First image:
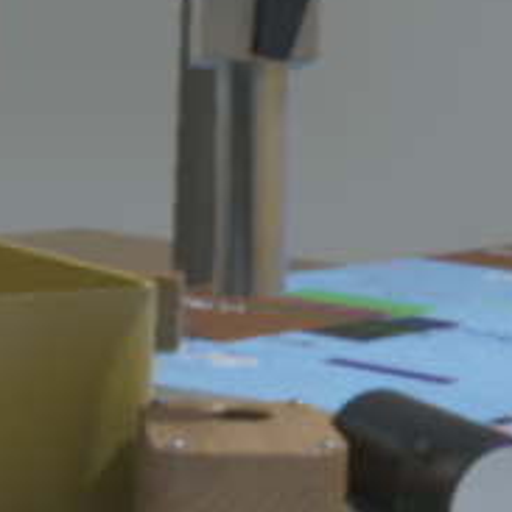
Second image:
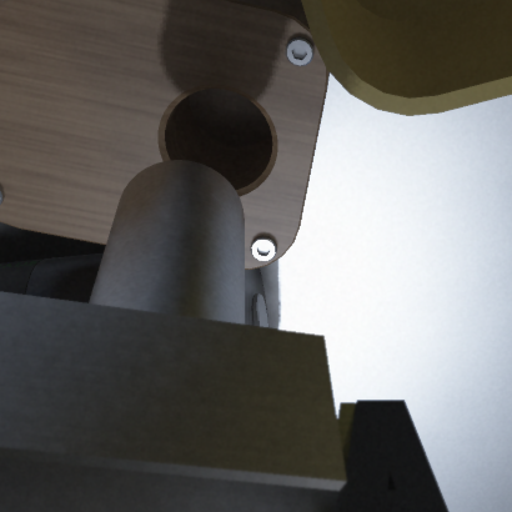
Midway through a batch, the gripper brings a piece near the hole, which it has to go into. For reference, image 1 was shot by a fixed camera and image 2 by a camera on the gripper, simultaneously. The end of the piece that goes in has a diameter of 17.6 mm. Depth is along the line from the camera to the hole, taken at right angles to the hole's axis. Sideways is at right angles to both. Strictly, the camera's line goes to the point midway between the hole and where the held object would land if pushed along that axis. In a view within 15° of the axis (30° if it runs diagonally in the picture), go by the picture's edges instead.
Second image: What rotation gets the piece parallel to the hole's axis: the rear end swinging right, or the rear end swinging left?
Left
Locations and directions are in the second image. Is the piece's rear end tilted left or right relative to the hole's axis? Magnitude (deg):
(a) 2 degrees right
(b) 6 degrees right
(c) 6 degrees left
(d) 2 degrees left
b
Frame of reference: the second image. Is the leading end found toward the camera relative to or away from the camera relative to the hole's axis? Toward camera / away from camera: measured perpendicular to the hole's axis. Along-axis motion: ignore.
Away
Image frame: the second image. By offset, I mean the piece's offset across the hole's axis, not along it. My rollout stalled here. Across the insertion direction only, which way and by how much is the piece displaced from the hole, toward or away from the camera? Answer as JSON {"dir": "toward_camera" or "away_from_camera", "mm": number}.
{"dir": "away_from_camera", "mm": 2}
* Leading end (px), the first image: (250, 296)
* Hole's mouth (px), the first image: (235, 413)
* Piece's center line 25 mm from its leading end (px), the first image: (251, 194)
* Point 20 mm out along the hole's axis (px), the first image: (238, 334)
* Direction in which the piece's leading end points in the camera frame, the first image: [-0.01, 1.00, 0.01]
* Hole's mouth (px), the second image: (218, 143)
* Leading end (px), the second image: (181, 219)
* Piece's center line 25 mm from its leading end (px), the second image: (170, 294)
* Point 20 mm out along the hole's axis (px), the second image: (200, 182)
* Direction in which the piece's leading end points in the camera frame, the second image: [-0.16, -0.45, 0.88]
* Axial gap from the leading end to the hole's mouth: 3.0 cm
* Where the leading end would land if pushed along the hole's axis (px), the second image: (210, 155)
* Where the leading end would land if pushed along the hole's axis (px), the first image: (245, 414)
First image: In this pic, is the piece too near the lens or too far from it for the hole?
Too near
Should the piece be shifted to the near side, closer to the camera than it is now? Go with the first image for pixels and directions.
No
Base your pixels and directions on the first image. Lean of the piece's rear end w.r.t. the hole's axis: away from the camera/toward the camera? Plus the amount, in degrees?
6 degrees away
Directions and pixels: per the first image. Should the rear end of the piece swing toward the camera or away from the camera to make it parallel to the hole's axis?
Toward
